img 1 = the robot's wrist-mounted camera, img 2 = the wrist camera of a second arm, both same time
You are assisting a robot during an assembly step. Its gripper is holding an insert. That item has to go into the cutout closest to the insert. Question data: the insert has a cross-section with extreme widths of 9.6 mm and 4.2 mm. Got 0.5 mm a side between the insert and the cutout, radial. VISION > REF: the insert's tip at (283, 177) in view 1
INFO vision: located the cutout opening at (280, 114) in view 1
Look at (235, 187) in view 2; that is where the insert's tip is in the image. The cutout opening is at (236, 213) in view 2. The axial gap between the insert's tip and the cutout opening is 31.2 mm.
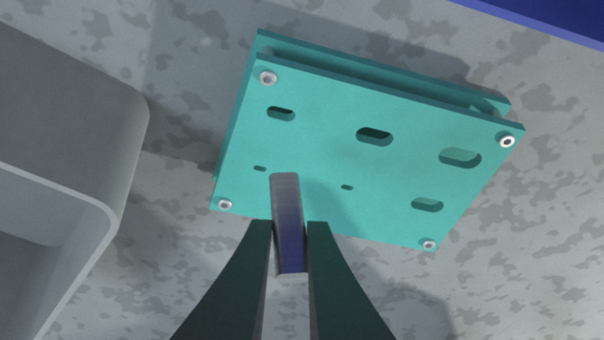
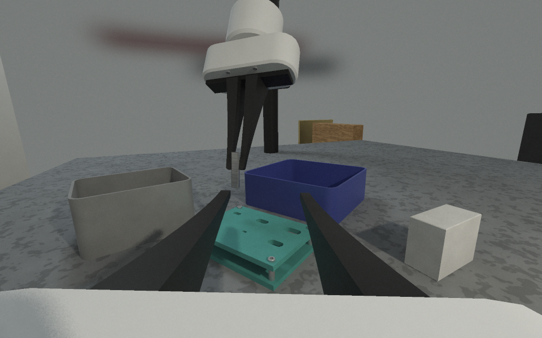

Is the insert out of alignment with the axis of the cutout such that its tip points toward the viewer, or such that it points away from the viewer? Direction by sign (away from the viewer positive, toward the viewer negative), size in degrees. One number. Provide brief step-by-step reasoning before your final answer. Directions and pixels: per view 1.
Tip at (283, 177)
30 mm back along its center line: (291, 250)
If it were straight, that would be at (285, 251)
The difference has a component of 0.9 px toward the viewer
At about 2.31 px/mm, that's 0.9 / 2.31 = 0.4 mm
Its back end leans asin(0.4 / 30) = 1° that way, so its tip points away from the viewer
Answer: 1
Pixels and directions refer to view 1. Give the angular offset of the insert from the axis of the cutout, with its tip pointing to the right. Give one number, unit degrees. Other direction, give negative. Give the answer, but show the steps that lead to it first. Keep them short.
Tip at (283, 177)
30 mm back along its center line: (291, 250)
If it were straight, that would be at (285, 251)
The difference has a component of 5.6 px to the right
At about 3.63 px/mm, that's 5.6 / 3.63 = 1.5 mm
Its back end leans asin(1.5 / 30) = 3° that way, so its tip points to the left
Answer: -3
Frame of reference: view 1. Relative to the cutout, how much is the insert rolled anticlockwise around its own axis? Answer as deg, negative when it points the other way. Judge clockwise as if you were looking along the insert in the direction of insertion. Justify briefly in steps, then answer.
Across its tip, its midline runs from (268, 177) to (298, 176)
Matched to the cutout, that would run from (269, 174) to (297, 179)
So it's rolled about 16° anticlockwise
Answer: 16
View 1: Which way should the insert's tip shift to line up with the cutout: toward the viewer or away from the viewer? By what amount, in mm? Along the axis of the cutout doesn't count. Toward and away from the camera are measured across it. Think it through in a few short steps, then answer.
View 1: tip at (283, 177), cutout at (280, 114)
View 2: tip at (235, 187), cutout at (236, 213)
Let g be the gap along the axis, d the offset away from view 1's camera, and s the offset to the right in view 1
s ≈ 0.6 mm
In view 1 it looks 19.9 mm out along the axis: 0.59 g + 0.8 d = 19.9
In view 2 it looks 28.0 mm out along the axis: 0.92 g - 0.35 d - 0.18 s = 28.0
Solving: g = 31.2 mm, d = 1.8 mm
Answer: 1.8 mm toward
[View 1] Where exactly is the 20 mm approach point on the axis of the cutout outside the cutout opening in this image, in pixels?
(281, 150)
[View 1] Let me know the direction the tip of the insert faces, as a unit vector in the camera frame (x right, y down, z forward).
[-0.09, -0.66, 0.74]
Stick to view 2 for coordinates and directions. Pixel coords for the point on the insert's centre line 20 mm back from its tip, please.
(235, 169)
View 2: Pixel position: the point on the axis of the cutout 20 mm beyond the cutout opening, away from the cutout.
(236, 196)
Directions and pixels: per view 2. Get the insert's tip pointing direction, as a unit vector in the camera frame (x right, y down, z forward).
[-0.04, 0.97, 0.23]
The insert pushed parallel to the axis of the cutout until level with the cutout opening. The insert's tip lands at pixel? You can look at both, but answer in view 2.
(236, 213)
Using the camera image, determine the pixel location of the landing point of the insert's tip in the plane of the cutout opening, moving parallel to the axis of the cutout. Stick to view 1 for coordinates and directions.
(282, 117)
